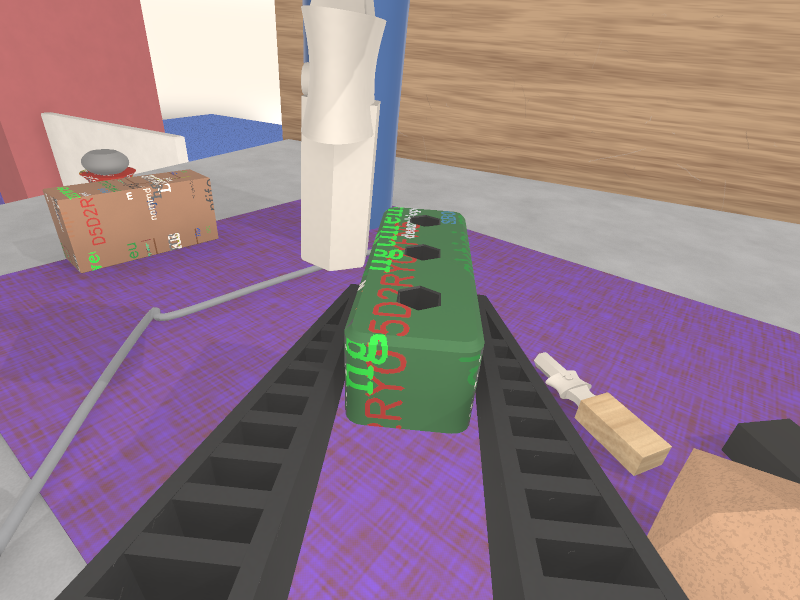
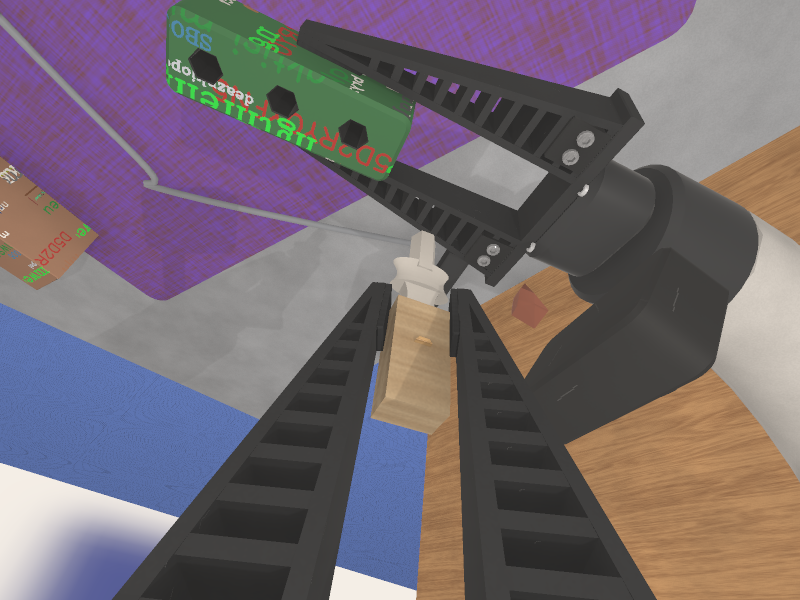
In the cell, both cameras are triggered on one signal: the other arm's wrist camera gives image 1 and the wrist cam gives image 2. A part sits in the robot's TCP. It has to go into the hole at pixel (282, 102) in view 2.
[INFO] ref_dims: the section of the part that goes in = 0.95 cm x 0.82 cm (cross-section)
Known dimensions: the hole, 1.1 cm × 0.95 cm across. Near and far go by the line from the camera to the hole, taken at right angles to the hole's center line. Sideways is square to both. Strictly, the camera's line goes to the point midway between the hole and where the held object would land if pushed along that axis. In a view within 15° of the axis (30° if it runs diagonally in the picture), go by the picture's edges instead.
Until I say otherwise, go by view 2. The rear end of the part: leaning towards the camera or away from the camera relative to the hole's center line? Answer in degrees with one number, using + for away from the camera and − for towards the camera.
-4
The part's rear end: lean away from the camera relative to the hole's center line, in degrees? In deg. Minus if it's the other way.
-4
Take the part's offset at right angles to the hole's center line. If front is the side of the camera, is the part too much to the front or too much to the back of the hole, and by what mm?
Too much to the back, 16 mm.
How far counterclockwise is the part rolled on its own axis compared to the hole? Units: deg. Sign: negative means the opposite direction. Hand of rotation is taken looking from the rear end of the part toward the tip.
3
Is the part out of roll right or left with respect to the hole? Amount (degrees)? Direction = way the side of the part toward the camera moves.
Left, 3°
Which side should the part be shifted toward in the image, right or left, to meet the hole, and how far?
Left, 63 mm
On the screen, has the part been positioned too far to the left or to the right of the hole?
It has been positioned too far to the right.
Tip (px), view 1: (335, 256)
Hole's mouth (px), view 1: (422, 252)
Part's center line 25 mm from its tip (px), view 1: (345, 42)
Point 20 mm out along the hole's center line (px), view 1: (428, 183)
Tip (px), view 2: (423, 240)
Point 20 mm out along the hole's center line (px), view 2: (264, 129)
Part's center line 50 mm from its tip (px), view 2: (415, 346)
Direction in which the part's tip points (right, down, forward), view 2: [0.09, -0.70, 0.70]
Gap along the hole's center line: 26 mm
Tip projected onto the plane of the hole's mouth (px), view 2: (428, 198)
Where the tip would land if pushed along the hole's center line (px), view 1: (338, 400)
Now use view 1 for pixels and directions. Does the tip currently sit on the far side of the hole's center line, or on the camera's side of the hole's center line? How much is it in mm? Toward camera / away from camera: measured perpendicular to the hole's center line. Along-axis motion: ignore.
Camera's side, 62 mm
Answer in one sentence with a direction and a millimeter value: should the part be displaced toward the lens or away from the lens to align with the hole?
It should be displaced 62 mm away from the lens.
